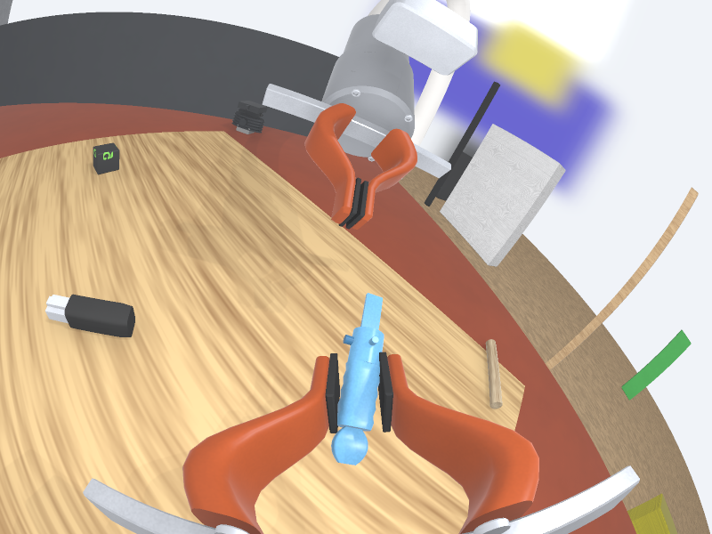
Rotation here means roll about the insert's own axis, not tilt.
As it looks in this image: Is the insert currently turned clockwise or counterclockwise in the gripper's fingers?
Clockwise

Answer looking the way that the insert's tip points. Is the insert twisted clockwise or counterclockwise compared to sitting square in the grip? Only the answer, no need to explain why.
Clockwise
